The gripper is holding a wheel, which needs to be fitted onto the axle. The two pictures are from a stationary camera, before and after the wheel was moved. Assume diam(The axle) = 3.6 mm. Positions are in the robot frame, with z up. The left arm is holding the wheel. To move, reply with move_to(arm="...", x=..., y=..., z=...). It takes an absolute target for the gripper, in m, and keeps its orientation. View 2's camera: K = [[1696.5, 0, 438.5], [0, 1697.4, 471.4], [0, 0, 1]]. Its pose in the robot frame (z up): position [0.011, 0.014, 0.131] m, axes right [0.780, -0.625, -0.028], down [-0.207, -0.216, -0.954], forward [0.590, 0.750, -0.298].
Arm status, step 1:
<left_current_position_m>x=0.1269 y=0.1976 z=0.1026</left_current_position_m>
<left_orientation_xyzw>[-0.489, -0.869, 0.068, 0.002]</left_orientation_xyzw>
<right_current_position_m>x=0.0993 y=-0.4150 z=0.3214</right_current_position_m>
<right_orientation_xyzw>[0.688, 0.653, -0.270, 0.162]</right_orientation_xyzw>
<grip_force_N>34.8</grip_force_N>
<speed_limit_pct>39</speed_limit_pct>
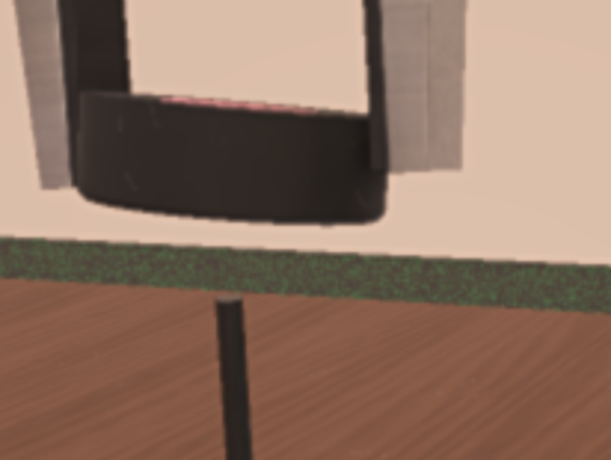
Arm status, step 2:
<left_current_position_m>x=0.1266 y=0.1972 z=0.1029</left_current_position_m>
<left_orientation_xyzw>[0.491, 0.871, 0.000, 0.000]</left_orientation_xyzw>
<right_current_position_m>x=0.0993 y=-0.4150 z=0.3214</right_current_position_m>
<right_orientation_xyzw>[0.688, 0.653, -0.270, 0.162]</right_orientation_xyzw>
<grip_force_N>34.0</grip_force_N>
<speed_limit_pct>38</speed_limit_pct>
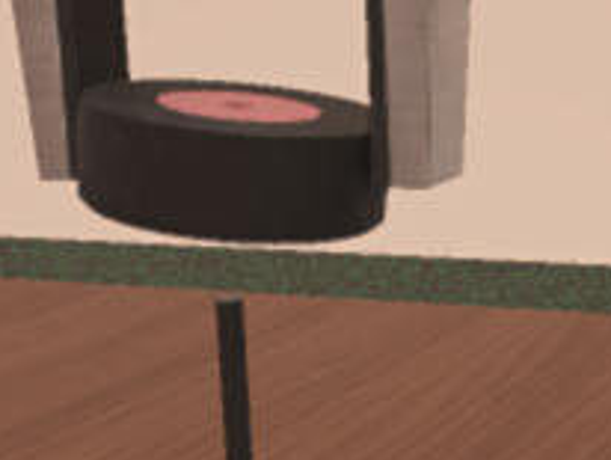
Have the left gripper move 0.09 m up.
move_to(arm="left", x=0.1266, y=0.1972, z=0.1929)
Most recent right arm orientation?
[0.688, 0.653, -0.270, 0.162]
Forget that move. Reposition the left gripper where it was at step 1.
move_to(arm="left", x=0.1269, y=0.1976, z=0.1026)
